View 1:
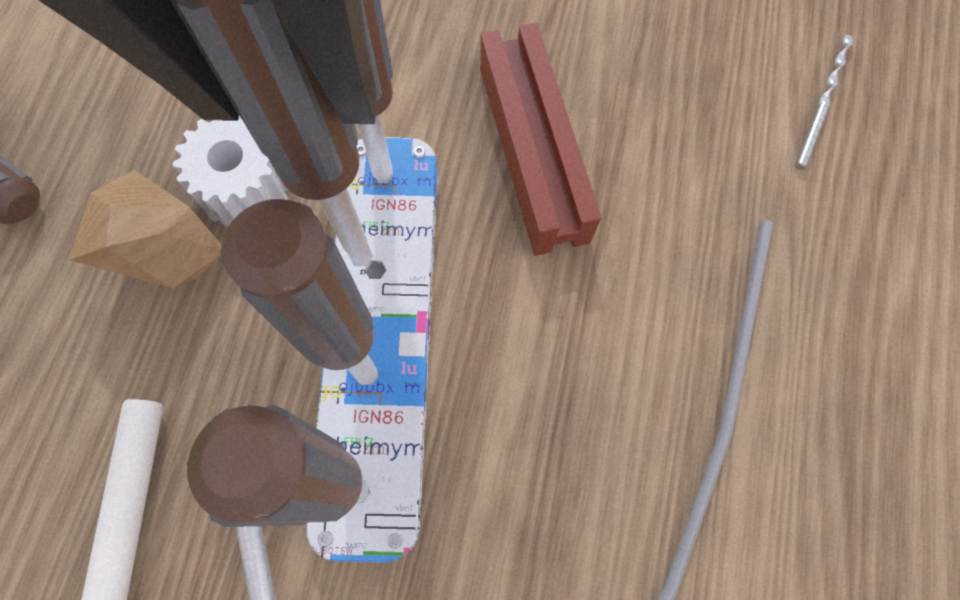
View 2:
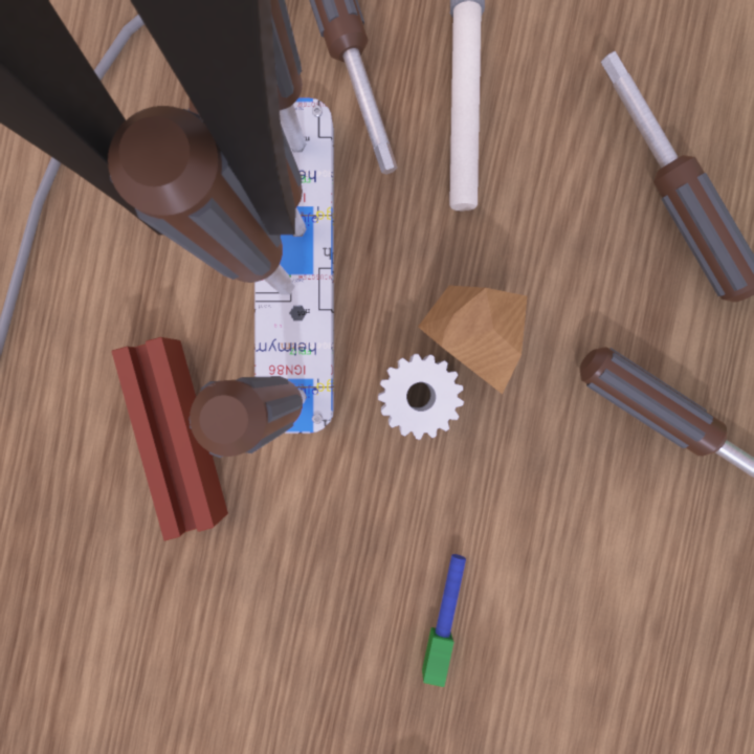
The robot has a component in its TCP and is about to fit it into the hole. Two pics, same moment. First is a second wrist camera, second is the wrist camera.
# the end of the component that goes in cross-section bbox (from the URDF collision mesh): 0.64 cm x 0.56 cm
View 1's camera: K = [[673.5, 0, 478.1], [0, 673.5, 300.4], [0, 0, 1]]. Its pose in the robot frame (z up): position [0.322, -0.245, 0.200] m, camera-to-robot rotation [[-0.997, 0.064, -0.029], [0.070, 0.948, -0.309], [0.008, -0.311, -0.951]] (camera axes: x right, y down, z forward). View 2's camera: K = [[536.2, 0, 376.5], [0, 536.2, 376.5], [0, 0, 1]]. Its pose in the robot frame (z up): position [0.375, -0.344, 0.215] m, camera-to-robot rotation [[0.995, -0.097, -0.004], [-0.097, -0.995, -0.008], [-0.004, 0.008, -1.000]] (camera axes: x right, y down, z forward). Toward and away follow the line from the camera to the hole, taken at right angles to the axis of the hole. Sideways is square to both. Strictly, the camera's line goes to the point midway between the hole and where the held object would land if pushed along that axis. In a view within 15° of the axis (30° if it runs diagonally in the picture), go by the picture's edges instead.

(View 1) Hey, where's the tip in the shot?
x=361, y=257
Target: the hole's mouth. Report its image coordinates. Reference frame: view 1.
x=375, y=269
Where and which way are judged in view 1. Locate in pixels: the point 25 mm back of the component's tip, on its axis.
x=343, y=217
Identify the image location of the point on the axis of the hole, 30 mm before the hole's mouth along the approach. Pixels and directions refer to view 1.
x=359, y=228
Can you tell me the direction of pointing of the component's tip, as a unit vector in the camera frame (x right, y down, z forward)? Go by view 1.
[0.00, 0.30, 0.95]
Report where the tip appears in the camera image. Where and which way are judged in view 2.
x=285, y=286
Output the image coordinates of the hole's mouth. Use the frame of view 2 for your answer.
x=297, y=313
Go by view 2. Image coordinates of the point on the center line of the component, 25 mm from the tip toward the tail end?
x=270, y=271
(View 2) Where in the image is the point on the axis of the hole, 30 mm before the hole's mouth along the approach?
x=284, y=302
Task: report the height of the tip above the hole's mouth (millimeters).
25.6 mm
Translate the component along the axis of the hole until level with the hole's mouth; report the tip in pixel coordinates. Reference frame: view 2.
x=297, y=297
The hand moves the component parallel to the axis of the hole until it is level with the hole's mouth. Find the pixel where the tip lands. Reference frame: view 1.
x=374, y=288
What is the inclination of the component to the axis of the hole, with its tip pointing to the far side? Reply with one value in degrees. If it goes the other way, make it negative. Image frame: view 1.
1
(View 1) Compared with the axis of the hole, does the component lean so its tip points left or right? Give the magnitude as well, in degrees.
Right, 1°
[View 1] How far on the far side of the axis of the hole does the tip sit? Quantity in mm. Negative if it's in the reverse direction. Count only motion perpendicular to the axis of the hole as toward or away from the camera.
-5.6
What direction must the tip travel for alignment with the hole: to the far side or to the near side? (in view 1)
Far side
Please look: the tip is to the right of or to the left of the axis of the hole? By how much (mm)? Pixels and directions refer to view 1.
Left, 2.4 mm
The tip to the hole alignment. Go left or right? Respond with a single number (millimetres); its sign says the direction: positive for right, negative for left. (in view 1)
2.4
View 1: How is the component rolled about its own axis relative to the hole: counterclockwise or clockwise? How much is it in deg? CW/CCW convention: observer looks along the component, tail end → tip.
0°
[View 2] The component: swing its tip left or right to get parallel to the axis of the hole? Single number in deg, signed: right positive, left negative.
0
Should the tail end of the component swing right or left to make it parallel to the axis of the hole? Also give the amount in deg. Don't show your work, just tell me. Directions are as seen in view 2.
0°
